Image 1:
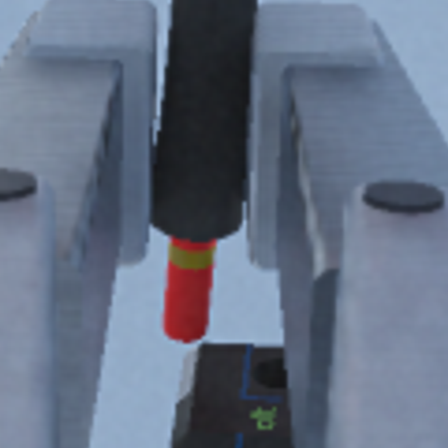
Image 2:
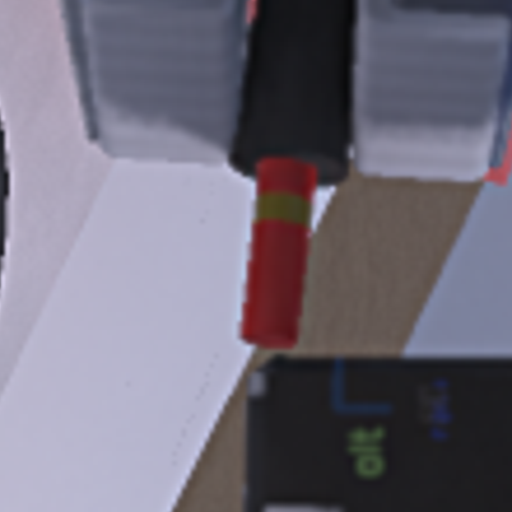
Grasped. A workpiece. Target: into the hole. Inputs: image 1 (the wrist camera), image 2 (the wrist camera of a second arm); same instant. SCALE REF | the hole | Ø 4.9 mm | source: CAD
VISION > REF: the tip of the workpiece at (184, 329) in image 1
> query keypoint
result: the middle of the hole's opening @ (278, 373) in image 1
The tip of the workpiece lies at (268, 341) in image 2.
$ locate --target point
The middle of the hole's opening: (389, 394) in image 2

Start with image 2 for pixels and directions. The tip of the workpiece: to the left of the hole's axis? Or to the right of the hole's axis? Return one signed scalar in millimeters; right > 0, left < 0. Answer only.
-9
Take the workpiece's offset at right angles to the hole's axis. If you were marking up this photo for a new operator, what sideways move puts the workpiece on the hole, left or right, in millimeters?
Right, 9 mm
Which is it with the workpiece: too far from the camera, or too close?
Too far from the camera, 1 mm.
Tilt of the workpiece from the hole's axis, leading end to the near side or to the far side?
Far side
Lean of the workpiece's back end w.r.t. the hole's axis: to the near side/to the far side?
Near side
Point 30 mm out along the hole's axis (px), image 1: (282, 89)
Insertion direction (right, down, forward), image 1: [0.02, 0.87, 0.49]
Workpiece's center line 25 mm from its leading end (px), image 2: (306, 7)
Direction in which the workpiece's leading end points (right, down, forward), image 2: [-0.11, 0.99, -0.06]
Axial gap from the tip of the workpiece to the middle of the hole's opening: 4 mm
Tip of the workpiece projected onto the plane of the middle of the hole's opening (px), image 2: (267, 396)
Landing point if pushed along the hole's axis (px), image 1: (185, 364)
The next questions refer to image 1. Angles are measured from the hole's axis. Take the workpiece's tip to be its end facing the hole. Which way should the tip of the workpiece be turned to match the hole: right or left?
Right
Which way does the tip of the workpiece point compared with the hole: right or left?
Left
